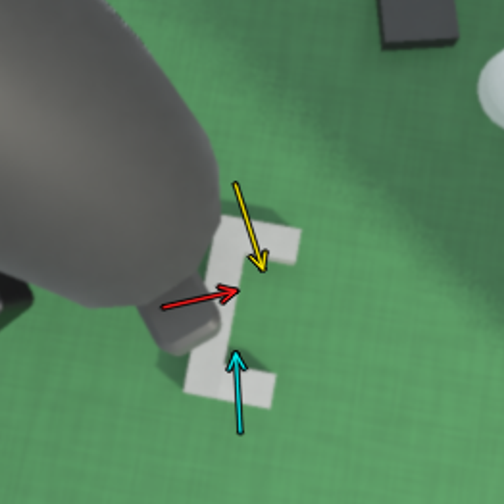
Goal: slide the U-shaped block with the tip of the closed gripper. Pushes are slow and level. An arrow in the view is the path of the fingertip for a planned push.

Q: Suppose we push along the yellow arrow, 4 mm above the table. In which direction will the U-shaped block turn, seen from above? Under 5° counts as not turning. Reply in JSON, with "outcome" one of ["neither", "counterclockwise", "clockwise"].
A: {"outcome": "clockwise"}
